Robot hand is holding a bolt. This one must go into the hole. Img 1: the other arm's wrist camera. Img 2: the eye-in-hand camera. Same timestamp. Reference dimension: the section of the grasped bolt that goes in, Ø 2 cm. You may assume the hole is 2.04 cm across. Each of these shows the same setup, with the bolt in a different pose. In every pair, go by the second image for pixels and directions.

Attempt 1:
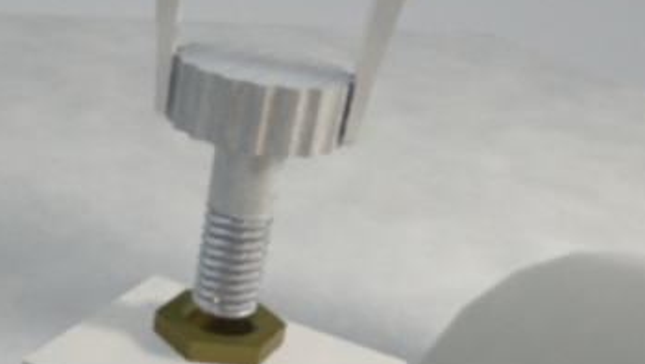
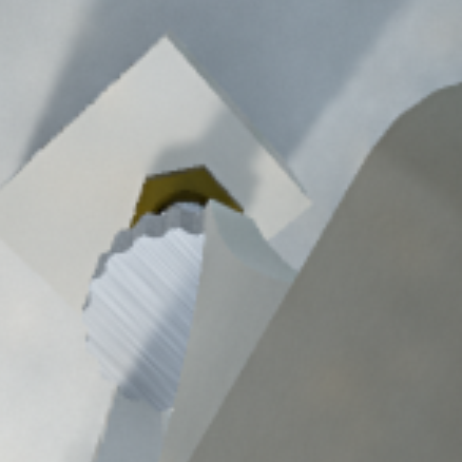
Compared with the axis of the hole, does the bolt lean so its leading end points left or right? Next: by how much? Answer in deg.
0°
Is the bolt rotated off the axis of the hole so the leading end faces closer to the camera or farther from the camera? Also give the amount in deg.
0°
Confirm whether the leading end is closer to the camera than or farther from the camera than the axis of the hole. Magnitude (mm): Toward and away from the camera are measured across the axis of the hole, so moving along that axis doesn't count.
0 mm
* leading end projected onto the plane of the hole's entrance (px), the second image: (185, 225)
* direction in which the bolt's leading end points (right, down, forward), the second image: [-0.01, -0.28, 0.96]
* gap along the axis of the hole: 5 mm

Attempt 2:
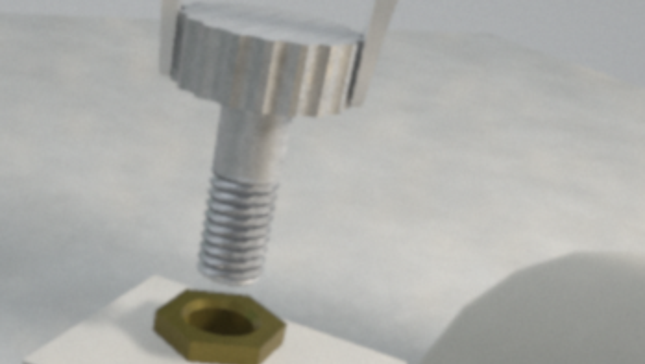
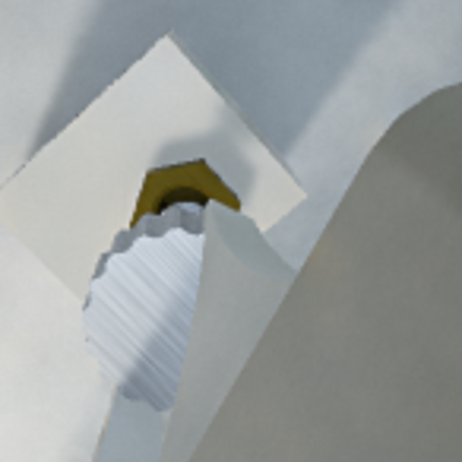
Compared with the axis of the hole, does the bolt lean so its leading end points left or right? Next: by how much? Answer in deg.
0°
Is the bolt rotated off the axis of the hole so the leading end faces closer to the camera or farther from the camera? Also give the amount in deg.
0°
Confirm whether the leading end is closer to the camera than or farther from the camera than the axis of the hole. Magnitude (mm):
0 mm
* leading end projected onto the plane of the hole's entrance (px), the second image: (185, 216)
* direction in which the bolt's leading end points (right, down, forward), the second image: [-0.01, -0.28, 0.96]
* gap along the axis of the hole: 15 mm

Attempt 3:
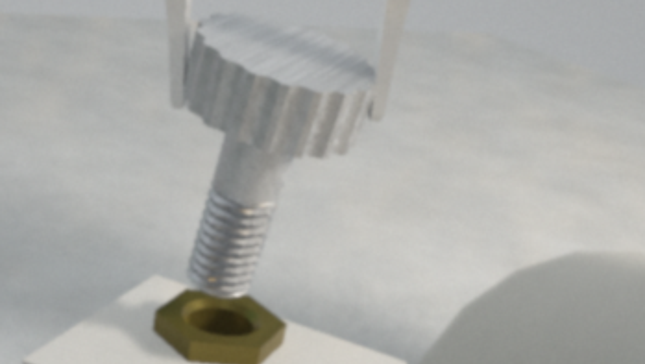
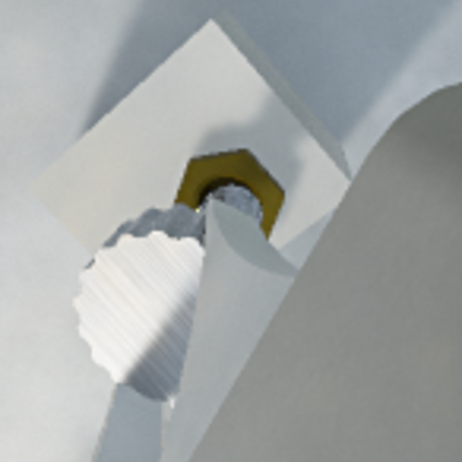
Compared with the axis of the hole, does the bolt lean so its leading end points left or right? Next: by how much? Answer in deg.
9° right
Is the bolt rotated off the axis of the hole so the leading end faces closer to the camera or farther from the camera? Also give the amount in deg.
5° closer
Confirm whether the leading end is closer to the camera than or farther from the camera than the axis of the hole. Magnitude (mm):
2 mm closer
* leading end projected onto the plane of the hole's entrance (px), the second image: (235, 202)
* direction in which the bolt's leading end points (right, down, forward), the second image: [0.27, -0.36, 0.89]
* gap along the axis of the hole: 11 mm

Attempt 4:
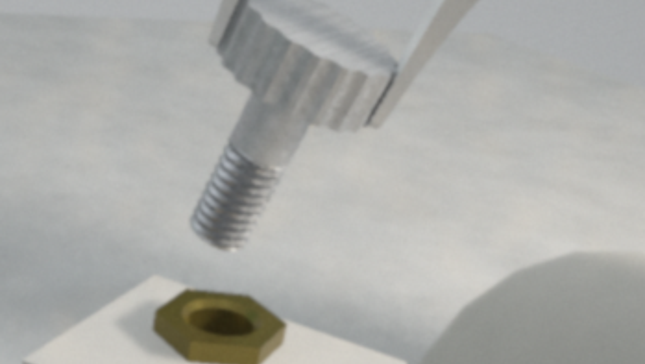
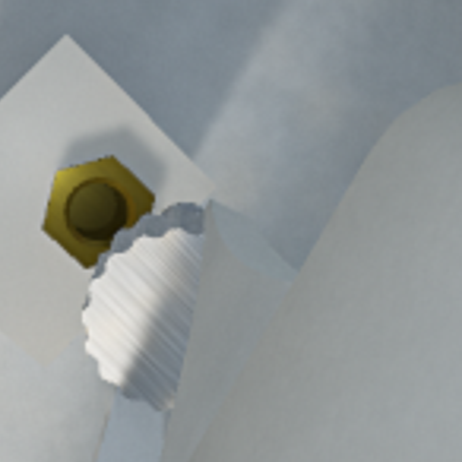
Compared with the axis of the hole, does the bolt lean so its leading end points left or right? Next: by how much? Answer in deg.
13° right
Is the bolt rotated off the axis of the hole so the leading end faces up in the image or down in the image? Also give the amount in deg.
12° up
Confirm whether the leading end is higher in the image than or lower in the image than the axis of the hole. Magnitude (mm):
5 mm lower
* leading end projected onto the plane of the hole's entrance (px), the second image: (175, 224)
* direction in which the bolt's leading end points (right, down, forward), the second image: [-0.01, -0.28, 0.96]
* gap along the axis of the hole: 16 mm
